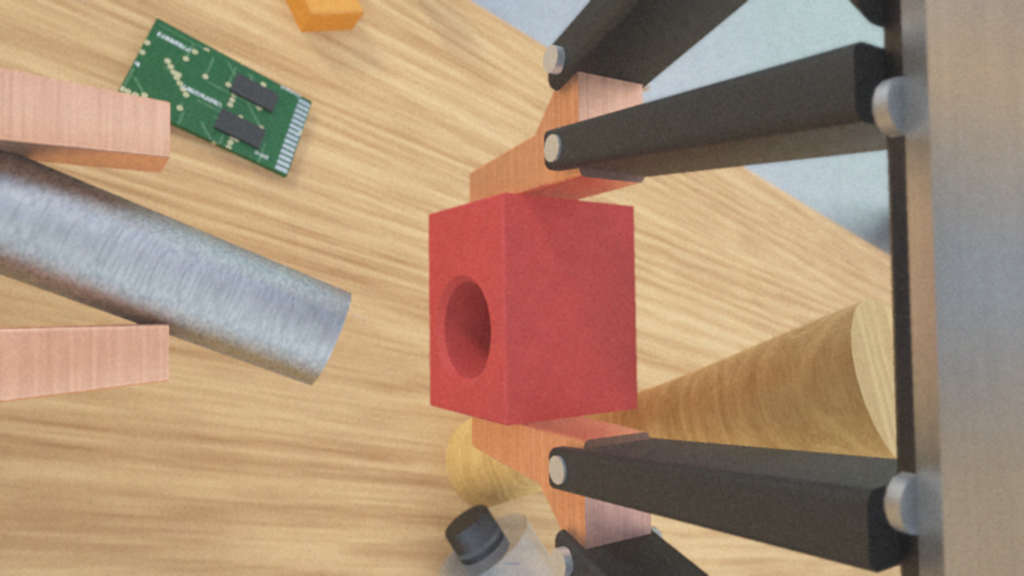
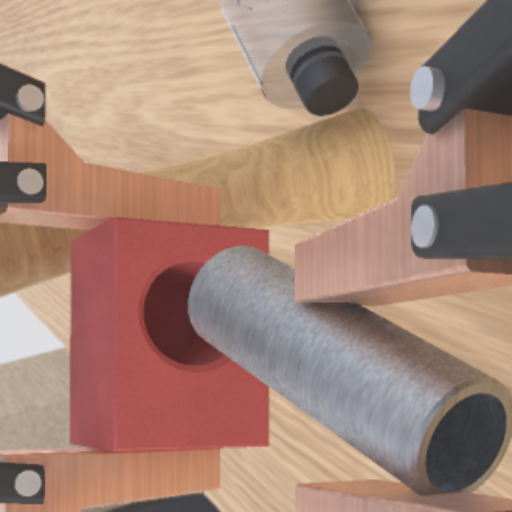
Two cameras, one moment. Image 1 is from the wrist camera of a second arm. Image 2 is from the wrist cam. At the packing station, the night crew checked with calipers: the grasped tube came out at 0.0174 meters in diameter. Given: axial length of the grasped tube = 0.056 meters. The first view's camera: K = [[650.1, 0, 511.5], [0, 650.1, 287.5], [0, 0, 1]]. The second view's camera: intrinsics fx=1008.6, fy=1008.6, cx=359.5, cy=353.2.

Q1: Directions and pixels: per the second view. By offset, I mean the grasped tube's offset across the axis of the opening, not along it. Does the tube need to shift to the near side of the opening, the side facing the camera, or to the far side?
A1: far
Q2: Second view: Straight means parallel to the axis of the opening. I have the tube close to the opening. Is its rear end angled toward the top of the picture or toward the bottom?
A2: Bottom
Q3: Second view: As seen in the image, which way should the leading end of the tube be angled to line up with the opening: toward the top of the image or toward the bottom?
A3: bottom
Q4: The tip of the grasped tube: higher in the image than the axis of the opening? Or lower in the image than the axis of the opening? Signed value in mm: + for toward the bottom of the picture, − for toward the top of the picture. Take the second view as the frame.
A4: -1
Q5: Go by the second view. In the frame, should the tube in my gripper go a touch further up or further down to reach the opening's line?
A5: down
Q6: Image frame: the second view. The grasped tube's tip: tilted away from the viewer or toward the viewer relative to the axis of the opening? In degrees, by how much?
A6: 5 degrees toward
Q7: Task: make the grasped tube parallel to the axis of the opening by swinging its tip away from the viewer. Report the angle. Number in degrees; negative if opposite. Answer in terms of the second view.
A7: 5
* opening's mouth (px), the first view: [461, 330]
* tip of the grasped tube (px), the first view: [330, 338]
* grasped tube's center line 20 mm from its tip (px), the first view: [215, 293]
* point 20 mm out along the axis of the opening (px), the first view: [368, 333]
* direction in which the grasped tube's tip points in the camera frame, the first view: [0.85, 0.39, 0.34]
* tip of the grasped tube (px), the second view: [235, 296]
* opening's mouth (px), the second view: [196, 313]
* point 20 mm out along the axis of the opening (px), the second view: [237, 304]
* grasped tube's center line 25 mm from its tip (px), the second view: [322, 351]
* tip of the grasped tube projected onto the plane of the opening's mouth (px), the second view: [177, 309]
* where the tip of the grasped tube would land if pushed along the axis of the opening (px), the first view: [471, 333]
